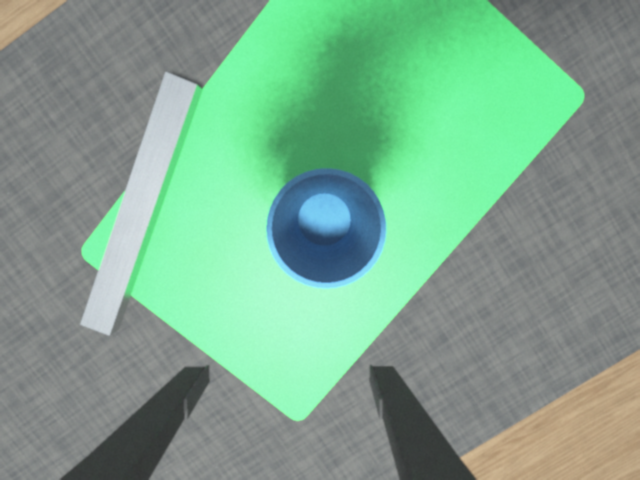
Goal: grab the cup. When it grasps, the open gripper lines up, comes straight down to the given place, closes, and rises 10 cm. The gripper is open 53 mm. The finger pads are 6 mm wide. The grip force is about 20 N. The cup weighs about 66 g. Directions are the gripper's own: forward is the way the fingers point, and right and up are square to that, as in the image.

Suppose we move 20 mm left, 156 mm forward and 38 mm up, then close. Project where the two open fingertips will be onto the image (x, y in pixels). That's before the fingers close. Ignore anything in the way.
[242, 223] and [314, 223]

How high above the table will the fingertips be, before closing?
55 mm

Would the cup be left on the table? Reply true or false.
false
